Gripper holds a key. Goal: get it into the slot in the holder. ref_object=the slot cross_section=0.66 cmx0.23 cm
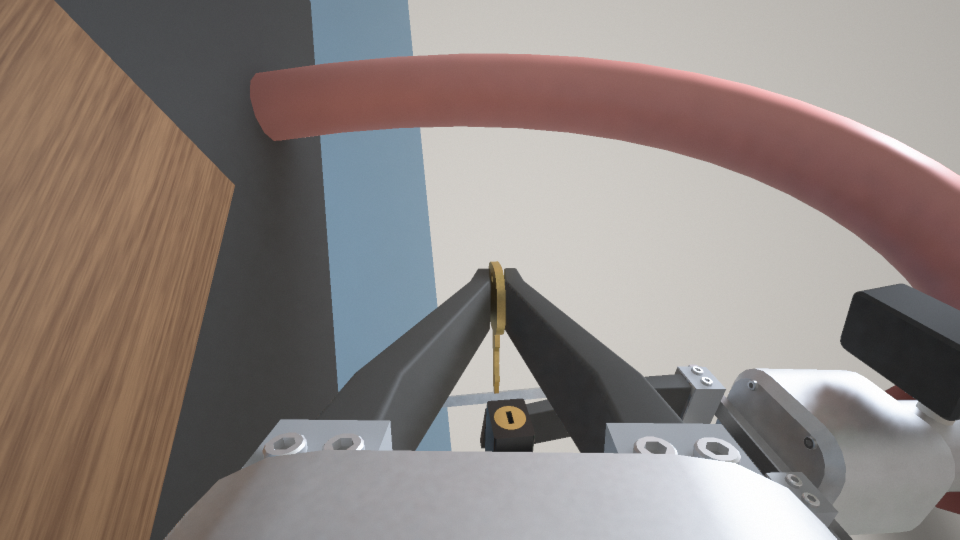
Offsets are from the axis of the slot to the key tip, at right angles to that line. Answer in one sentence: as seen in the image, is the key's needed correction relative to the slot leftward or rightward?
Its needed correction is rightward.
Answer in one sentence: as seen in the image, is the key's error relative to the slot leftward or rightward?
Its error is leftward.
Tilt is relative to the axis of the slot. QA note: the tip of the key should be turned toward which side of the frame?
Left
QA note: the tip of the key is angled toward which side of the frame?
Right
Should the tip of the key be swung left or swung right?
It should be swung left.
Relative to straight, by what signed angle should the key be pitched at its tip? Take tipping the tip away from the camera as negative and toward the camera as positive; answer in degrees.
-10.9°
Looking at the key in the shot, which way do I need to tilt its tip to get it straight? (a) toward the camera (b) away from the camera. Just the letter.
b
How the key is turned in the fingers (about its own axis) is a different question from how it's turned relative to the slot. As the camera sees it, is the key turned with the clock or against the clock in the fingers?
against
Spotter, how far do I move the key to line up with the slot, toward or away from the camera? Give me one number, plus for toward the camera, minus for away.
+6 mm
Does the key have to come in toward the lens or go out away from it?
in
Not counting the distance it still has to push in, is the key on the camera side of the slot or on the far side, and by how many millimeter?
On the far side, 6 mm.
